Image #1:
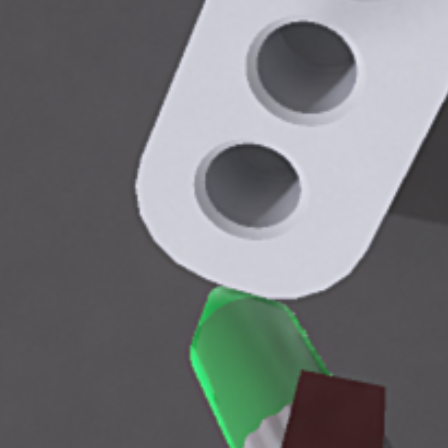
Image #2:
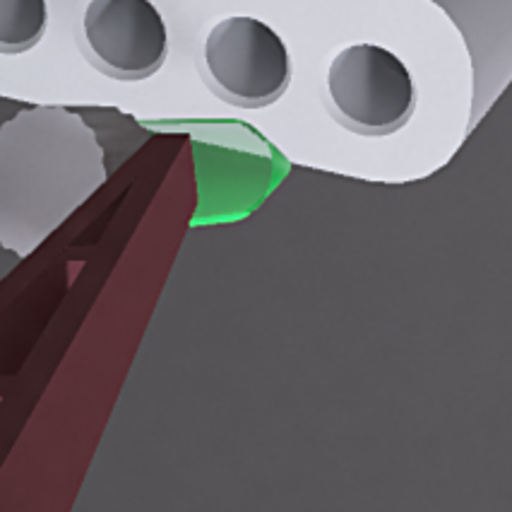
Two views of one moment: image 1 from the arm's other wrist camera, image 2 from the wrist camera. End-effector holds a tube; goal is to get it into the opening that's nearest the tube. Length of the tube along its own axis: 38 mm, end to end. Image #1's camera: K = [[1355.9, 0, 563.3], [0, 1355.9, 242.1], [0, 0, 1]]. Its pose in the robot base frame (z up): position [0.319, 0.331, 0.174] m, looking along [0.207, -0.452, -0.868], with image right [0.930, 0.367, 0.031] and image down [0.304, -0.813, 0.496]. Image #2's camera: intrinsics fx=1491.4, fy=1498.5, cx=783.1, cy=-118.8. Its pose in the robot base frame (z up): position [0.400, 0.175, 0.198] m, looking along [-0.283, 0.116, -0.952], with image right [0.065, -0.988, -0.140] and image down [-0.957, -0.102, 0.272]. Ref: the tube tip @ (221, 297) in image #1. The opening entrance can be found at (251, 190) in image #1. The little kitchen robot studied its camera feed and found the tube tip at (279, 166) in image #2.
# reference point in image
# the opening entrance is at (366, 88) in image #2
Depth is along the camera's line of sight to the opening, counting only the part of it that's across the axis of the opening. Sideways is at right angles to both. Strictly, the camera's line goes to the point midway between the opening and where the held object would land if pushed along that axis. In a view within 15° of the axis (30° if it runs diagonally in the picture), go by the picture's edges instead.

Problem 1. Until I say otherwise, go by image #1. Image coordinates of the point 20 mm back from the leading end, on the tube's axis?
(275, 399)

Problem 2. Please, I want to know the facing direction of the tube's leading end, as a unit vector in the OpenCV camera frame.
[-0.45, -0.45, 0.77]

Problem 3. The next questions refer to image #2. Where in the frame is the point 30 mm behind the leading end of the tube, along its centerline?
(100, 177)

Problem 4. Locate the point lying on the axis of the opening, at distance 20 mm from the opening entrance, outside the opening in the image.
(297, 157)

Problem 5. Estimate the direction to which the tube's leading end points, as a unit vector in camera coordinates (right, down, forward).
[0.25, 0.15, 0.96]

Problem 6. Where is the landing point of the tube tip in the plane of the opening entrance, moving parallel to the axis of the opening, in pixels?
(365, 82)

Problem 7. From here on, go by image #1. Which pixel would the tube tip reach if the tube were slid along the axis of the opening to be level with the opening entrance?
(259, 191)

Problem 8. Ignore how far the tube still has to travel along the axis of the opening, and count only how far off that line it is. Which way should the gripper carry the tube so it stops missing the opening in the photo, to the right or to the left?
It should carry it to the left.

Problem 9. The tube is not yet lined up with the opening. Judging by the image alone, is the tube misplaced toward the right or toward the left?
Toward the right

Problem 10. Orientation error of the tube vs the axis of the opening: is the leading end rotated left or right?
left
